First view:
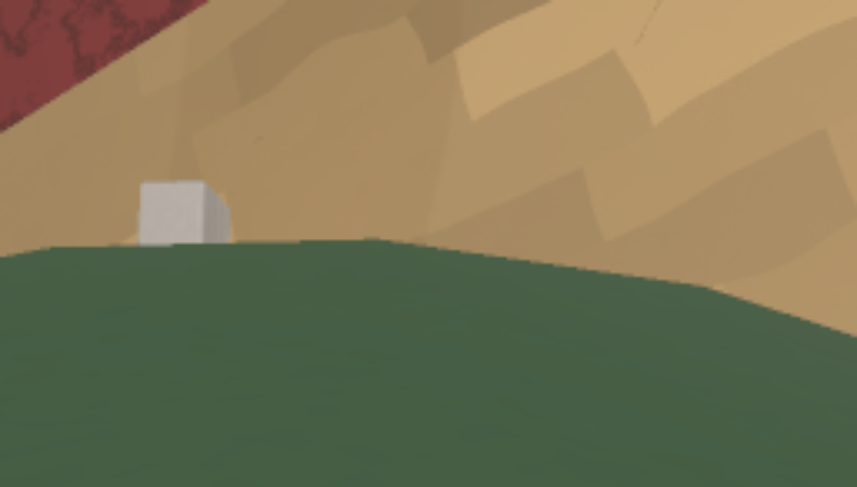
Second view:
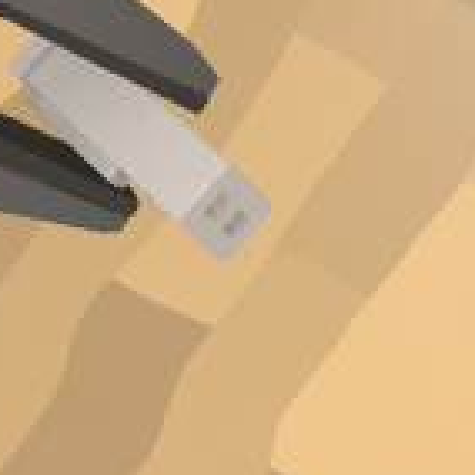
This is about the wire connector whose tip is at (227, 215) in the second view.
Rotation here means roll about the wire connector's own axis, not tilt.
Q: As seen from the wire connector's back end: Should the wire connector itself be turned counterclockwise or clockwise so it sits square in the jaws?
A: Clockwise

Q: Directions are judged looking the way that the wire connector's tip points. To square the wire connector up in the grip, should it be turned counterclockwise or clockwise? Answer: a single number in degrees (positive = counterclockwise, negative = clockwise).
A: -17.2

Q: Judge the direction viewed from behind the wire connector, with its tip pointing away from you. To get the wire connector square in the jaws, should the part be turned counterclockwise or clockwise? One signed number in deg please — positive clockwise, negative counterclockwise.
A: +17.2
